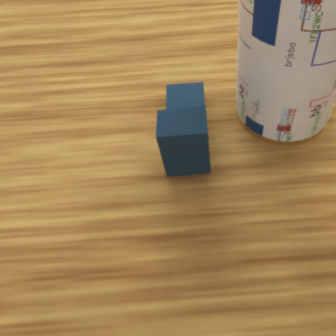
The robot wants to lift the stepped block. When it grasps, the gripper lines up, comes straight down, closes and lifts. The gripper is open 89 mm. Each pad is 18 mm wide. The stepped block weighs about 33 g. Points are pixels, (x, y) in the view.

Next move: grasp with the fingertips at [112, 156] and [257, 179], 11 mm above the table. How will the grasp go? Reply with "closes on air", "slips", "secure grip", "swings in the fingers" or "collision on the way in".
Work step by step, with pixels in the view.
Way in: clear.
The fingers overlap it by 29 mm from their tips.
Width at the pads: 28 mm
Once gripped, the pads press on it about 5° from head-on.
Weight: about 33 g
Center of mass: [185, 130], 23 mm horizontally from the middle of where it's gripped
The pads can hold that.
Answer: secure grip
